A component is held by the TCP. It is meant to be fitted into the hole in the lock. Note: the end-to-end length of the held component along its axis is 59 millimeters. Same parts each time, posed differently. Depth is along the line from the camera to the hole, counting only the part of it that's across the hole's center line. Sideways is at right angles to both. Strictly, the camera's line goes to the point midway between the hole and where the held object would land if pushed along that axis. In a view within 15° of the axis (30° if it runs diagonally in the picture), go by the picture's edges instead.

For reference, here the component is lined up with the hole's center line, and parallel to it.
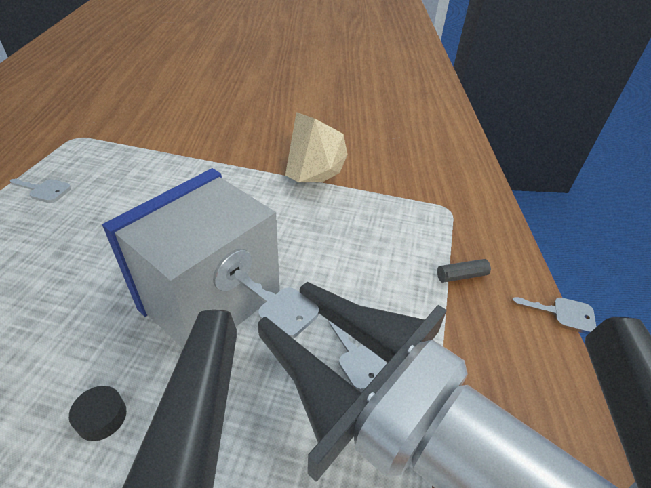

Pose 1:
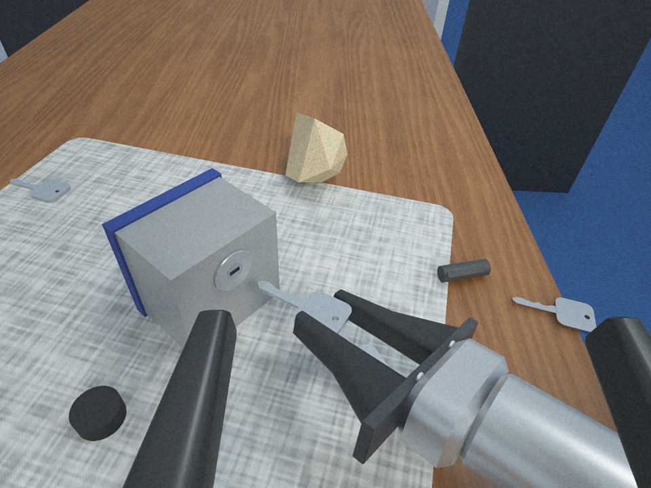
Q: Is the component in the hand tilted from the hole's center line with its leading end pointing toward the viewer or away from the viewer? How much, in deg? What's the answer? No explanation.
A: 4 degrees toward
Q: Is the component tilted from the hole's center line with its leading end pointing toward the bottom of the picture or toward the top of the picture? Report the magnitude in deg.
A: 9 degrees down
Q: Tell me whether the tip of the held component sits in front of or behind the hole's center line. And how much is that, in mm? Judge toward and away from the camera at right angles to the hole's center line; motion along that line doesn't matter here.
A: 2.5 mm behind
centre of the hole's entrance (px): [234, 271]
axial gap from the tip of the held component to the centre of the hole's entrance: 17.4 mm

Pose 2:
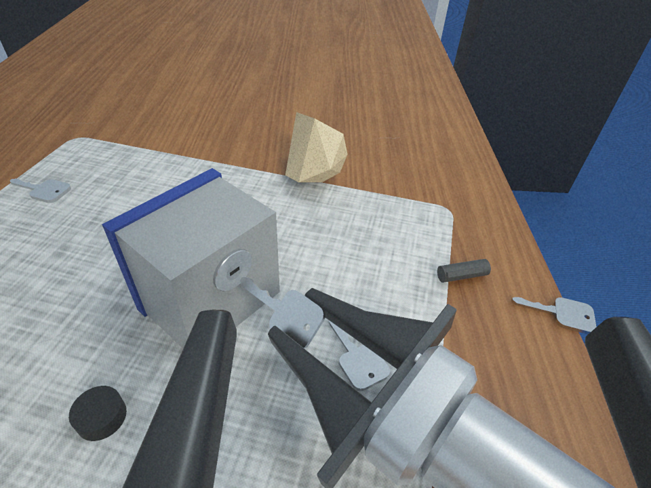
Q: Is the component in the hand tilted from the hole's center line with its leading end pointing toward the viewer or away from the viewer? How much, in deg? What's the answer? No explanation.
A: 2 degrees toward
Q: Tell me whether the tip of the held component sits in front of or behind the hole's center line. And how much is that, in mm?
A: 1.9 mm behind
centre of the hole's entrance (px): [234, 271]
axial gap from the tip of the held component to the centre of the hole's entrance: 6.5 mm

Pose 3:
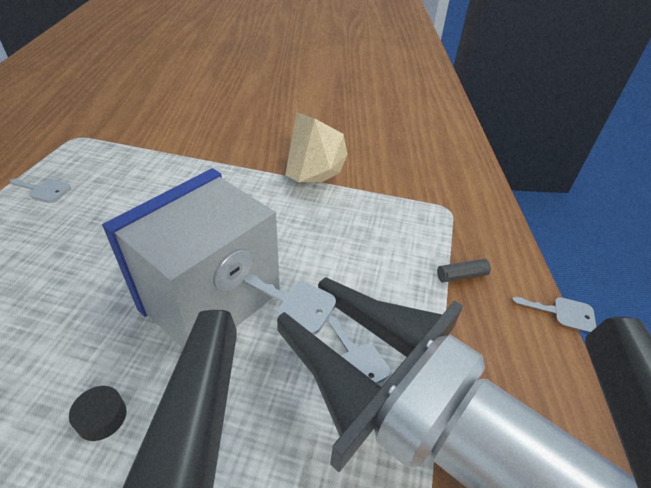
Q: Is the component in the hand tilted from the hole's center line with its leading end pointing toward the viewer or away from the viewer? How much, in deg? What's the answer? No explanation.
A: 4 degrees toward
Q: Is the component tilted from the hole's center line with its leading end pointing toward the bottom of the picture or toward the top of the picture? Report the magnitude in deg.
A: 9 degrees down
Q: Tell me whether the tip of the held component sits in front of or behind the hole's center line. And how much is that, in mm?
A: 2.3 mm behind
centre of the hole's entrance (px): [234, 271]
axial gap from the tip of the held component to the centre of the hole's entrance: 6.9 mm
